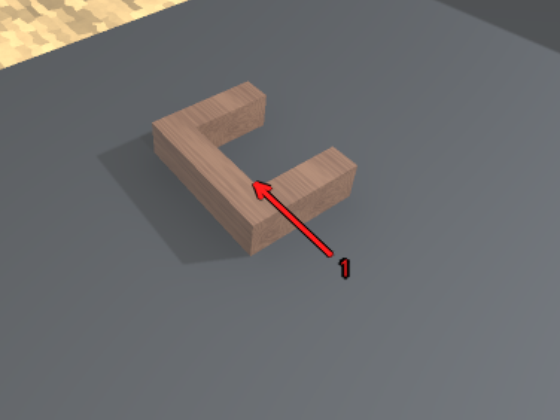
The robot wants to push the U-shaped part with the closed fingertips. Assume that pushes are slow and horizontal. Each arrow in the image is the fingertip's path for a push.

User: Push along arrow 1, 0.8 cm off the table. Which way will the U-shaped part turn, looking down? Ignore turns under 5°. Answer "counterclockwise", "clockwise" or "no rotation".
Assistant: no rotation
